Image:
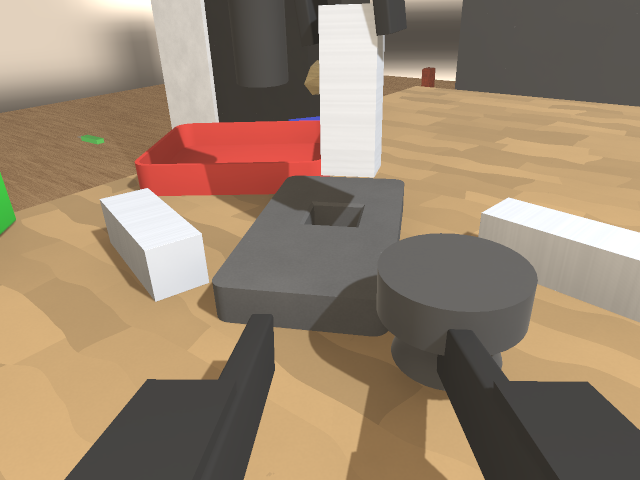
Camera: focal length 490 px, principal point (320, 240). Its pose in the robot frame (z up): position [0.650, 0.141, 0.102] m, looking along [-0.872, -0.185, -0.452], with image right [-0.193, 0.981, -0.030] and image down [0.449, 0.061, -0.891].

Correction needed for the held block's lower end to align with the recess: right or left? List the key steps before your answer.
Bottom at (352, 170), recess at (333, 213)
Gap along the axis ≈ 19.4 mm
Pushed straight in, it lands at (352, 212)
Its miss has a component of 18.4 px right
Scale that way ≈ 2.27 px/mm
Offset = 18.4 / 2.27 = 8.1 mm
Final answer: left
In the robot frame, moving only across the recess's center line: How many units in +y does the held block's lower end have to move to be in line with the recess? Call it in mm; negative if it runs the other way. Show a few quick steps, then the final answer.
Move right ≈ -8.1 mm, along [-0.16, 0.99, 0.00]
Move away from the camera ≈ -1.4 mm, along [-0.99, -0.16, 0.00]
y: -8.1 × 0.99 + -1.4 × -0.16 = -7.8 mm
Final answer: -7.8
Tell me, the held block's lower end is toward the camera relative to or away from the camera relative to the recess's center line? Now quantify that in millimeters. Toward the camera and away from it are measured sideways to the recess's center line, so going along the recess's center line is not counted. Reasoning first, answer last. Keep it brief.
Bottom at (352, 170), recess at (333, 213)
Gap along the axis ≈ 19.4 mm
Pushed straight in, it lands at (352, 212)
Its miss has a component of 1.3 px away from the camera
Scale that way ≈ 0.92 px/mm
Offset = 1.3 / 0.92 = 1.4 mm
Final answer: 1.4 mm away
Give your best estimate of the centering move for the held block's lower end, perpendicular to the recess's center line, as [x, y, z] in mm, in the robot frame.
[2.6, -7.8, 0.0]
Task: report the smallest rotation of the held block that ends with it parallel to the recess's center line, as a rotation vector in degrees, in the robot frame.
[0, 5, 0]
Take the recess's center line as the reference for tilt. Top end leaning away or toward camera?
away
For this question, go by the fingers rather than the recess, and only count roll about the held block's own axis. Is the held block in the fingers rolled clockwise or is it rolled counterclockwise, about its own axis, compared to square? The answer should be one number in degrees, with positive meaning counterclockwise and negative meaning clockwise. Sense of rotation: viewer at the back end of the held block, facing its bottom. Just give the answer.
17
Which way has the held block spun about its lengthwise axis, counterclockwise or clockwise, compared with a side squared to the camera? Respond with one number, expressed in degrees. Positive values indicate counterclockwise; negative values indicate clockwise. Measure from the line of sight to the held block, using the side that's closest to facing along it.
-10
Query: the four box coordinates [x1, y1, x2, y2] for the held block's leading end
[321, 163, 380, 177]
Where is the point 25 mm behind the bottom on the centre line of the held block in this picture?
(352, 109)
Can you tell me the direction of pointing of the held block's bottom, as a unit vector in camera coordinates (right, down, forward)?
[0.02, 0.93, 0.37]
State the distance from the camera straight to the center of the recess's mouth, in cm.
21.6 cm
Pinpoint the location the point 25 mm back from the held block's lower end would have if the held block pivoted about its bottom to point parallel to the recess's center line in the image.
(352, 110)
